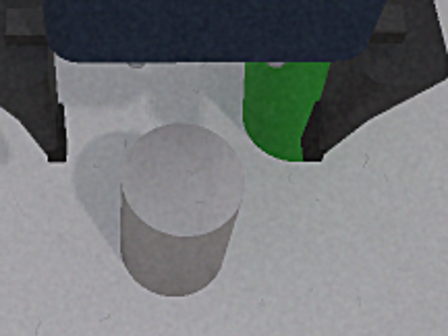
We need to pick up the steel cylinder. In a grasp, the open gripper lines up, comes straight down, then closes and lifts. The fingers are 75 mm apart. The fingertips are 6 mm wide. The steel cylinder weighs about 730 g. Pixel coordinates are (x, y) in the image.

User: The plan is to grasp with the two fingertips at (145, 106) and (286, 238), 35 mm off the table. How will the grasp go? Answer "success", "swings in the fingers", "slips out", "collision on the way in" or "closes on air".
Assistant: slips out
